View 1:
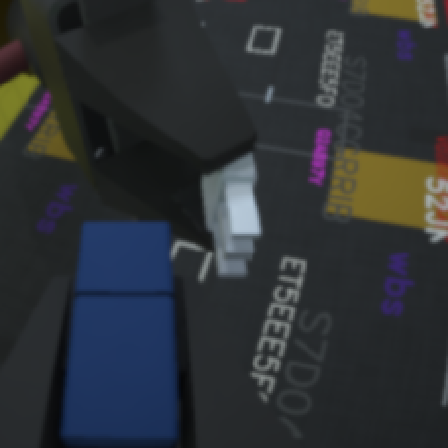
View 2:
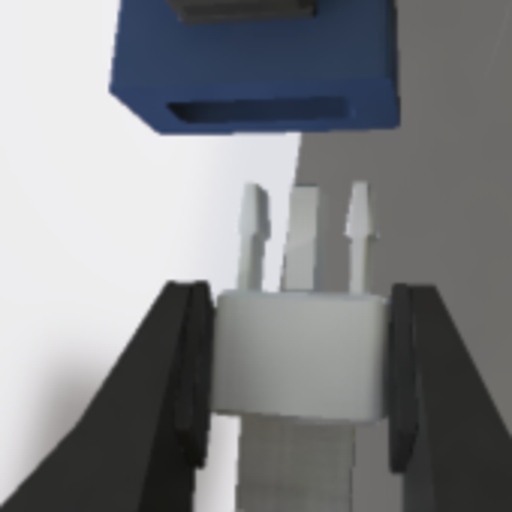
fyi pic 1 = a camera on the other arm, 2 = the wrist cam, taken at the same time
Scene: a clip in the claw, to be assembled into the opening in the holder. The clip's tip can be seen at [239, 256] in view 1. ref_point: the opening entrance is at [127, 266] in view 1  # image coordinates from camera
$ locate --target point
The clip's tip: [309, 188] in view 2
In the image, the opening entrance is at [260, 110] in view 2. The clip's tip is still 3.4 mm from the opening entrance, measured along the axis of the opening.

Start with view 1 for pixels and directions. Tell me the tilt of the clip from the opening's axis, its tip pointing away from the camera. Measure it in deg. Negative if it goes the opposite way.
2

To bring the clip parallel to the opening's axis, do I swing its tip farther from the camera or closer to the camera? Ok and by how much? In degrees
closer, 2 deg

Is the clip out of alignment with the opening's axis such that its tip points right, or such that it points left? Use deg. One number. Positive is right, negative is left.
0

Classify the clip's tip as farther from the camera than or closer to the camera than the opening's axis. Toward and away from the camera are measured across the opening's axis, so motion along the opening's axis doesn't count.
farther

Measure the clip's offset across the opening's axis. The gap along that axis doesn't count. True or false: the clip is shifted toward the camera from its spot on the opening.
False

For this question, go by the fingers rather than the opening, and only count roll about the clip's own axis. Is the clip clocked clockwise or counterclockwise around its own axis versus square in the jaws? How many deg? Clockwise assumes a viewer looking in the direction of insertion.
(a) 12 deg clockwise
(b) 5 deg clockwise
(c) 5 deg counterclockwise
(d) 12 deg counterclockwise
d

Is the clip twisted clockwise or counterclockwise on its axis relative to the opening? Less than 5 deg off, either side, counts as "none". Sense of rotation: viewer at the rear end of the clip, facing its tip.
none

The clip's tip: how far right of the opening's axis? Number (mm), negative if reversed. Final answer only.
26

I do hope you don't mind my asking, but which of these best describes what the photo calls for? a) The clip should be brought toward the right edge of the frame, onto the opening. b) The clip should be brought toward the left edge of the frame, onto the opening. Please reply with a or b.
b
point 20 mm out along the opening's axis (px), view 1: [129, 204]
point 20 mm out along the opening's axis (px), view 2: [254, 278]
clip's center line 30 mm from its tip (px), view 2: [298, 388]
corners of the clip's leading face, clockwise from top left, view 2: [243, 182], [367, 182], [374, 192], [256, 192]
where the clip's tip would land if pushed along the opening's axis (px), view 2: [309, 166]
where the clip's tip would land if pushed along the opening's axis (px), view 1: [240, 268]

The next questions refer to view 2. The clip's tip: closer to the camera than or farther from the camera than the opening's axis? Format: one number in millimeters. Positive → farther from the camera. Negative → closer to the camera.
26

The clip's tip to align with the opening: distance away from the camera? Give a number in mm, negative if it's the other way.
-26

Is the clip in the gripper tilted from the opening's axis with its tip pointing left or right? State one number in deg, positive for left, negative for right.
-2

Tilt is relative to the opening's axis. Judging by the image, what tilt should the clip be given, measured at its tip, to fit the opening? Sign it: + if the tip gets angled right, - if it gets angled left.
-2°
